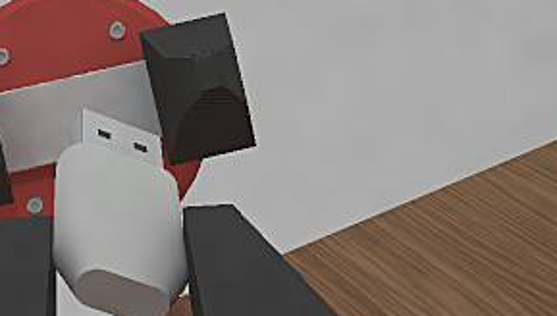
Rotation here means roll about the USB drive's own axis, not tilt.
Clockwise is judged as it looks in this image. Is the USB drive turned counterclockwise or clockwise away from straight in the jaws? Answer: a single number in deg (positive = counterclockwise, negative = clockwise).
-26
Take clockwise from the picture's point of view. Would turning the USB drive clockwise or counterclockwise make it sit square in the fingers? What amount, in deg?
26° counterclockwise
